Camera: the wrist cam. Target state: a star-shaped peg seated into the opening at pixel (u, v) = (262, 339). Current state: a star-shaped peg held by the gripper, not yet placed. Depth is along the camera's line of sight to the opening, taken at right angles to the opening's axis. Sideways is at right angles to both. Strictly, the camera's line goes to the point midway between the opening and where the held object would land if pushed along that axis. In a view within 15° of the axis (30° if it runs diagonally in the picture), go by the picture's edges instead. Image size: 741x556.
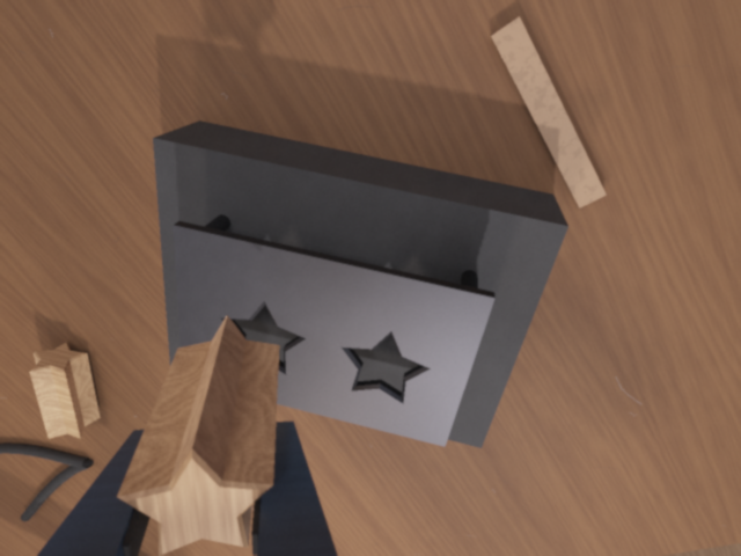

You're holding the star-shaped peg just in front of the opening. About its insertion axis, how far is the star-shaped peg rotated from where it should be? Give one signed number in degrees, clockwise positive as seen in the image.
-6°

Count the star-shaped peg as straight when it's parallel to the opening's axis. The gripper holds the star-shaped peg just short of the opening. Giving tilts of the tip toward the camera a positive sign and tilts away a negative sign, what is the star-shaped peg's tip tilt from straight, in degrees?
-15°

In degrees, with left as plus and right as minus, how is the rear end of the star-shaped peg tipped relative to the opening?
-13°

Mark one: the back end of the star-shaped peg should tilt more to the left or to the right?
left

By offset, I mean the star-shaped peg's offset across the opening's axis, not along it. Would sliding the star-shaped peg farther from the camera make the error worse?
No

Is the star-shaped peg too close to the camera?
Yes.
